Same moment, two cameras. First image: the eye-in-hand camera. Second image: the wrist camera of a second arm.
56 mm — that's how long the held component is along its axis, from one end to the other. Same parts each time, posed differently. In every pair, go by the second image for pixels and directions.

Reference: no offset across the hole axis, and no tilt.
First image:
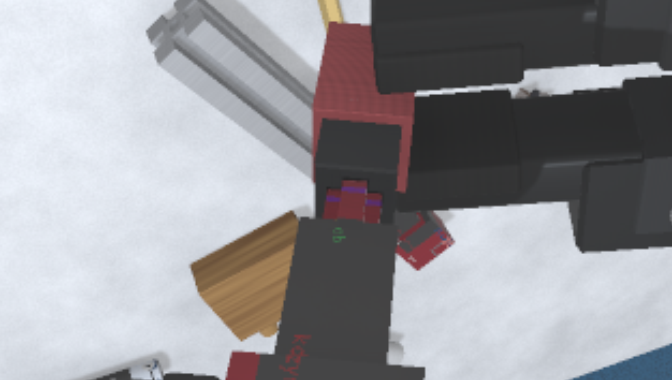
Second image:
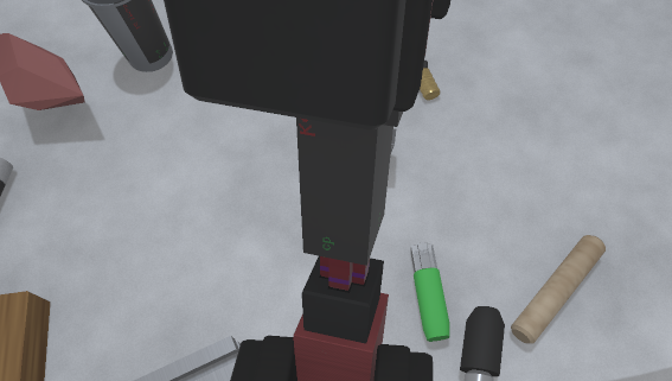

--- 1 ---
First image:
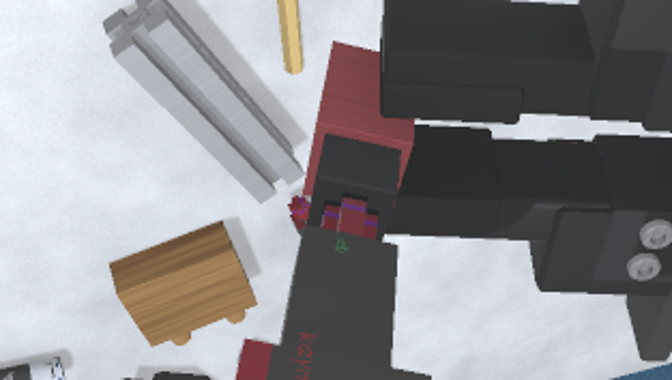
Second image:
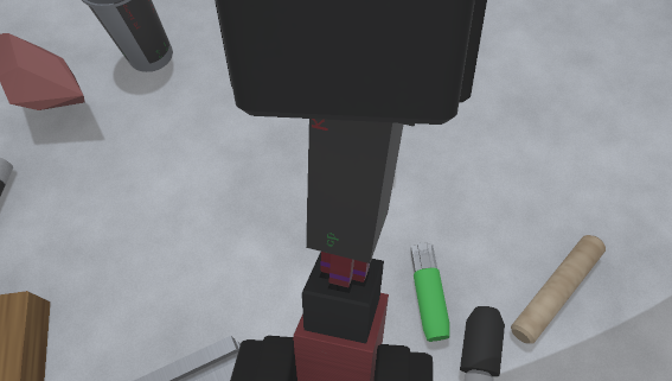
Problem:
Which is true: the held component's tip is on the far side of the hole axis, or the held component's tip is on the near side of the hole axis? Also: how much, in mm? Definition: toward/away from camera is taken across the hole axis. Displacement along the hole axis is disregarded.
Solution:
0 mm
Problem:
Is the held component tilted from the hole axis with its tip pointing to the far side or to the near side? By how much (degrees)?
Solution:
0.6° to the far side
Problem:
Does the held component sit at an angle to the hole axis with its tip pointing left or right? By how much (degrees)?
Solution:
3.1° left
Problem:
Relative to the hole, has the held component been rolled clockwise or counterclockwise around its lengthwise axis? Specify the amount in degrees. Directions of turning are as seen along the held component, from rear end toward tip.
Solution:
0.6° clockwise
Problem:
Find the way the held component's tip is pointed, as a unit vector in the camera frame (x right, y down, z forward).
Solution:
[-0.13, 0.69, 0.72]
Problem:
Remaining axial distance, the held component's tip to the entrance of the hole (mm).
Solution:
1 mm

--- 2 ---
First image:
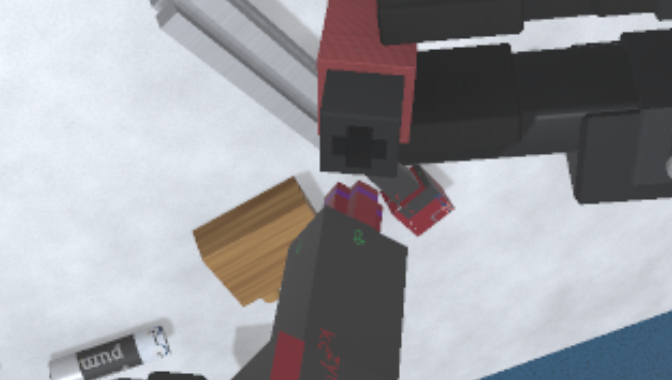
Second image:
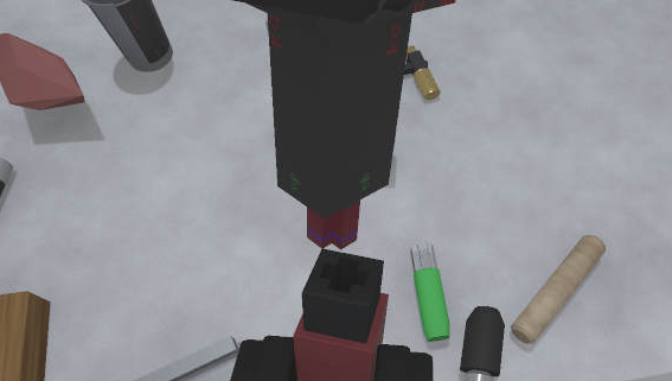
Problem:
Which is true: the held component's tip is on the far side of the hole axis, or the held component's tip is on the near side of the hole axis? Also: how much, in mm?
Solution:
0 mm
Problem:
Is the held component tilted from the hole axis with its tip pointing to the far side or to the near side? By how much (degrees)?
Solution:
0.1° to the far side
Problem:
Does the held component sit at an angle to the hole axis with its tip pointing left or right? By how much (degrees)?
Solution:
1.7° left
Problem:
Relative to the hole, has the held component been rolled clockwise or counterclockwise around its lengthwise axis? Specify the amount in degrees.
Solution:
30.6° clockwise
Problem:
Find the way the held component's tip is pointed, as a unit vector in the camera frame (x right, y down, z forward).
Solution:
[-0.10, 0.70, 0.71]
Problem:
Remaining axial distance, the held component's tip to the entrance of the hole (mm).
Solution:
9 mm
